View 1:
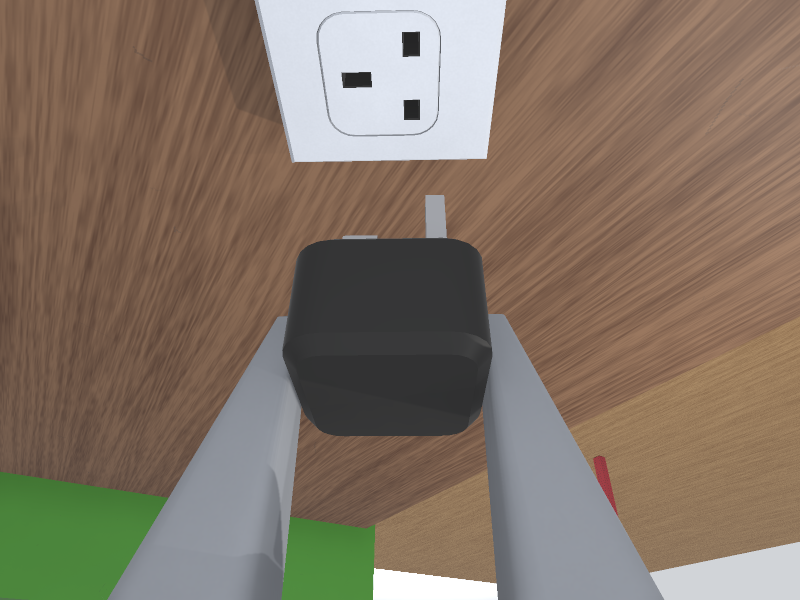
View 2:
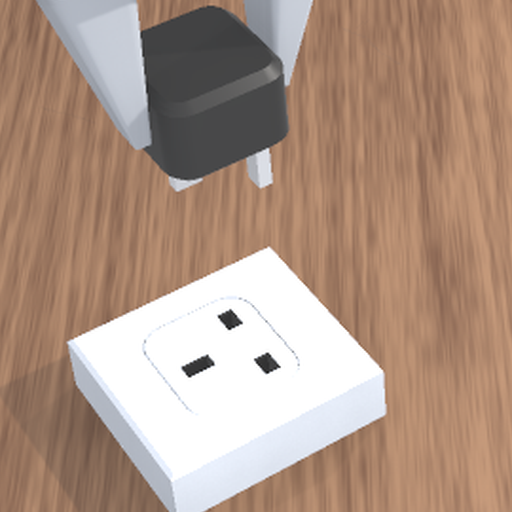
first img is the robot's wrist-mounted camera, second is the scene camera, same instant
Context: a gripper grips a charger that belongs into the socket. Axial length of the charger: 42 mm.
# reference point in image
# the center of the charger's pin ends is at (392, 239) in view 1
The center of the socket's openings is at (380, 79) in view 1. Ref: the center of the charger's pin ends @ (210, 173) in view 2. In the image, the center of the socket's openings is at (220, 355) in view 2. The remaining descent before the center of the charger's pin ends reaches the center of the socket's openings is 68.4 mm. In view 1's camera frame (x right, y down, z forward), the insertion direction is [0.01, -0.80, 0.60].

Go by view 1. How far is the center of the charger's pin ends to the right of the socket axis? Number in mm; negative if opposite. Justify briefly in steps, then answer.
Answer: Leading end at (392, 239), socket at (380, 79)
Gap along the axis ≈ 68.4 mm
Pushed straight in, it lands at (395, 77)
Its miss has a component of 14.8 px to the right
Scale that way ≈ 3.22 px/mm
Offset = 14.8 / 3.22 = 4.6 mm
Answer: 4.6
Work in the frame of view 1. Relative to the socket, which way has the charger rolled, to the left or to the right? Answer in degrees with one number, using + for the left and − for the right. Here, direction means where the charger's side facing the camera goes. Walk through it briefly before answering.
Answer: Across its leading end, its midline runs from (343, 240) to (441, 238)
Matched to the socket, that would run from (343, 240) to (441, 238)
So it's rolled about 0°
Answer: 0
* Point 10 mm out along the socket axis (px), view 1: (380, 98)
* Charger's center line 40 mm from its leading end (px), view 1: (389, 393)
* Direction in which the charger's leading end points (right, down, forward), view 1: [0.01, -0.80, 0.60]
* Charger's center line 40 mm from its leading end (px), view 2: (195, 57)
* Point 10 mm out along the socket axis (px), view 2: (217, 331)
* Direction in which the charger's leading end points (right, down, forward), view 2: [0.02, 0.79, 0.62]
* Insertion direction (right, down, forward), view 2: [0.02, 0.79, 0.62]
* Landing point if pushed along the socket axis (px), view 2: (233, 347)
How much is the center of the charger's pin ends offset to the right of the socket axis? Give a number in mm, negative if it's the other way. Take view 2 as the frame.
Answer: 4.0
